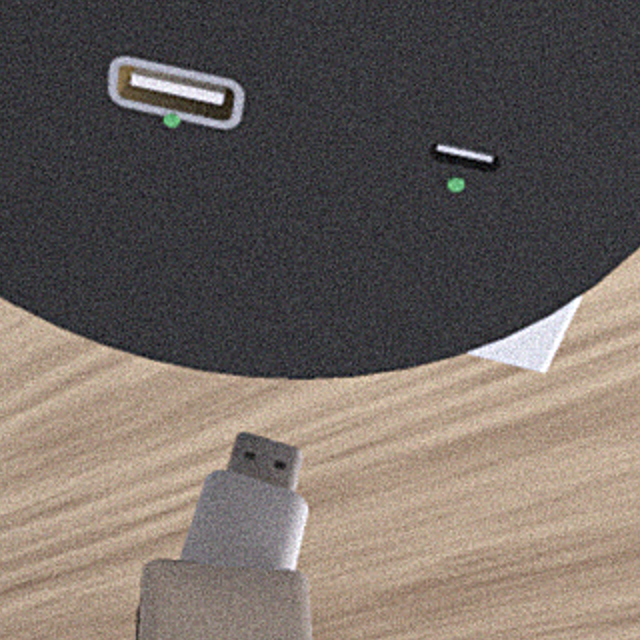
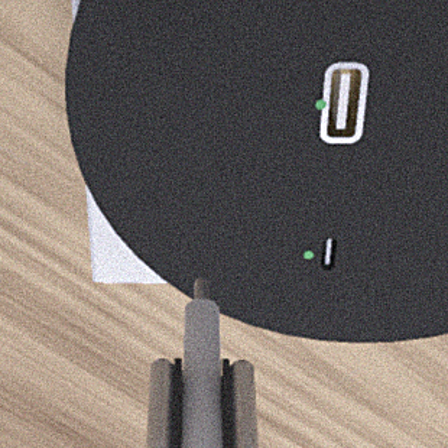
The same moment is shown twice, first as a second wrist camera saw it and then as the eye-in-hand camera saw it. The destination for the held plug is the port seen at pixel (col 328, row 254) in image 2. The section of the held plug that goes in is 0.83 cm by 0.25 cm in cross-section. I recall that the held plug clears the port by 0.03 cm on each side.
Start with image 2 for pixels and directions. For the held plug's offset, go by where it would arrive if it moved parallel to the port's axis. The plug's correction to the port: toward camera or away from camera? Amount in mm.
Away from camera, 19 mm.

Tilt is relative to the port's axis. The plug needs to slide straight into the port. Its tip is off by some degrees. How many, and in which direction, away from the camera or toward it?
3 degrees, away from the camera.

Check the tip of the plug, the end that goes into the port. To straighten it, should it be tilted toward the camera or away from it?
Toward the camera

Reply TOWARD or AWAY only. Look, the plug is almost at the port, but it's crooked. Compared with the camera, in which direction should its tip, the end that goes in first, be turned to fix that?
TOWARD

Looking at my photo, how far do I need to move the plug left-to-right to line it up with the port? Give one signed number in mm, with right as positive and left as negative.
+25 mm

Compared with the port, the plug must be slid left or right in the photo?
Right
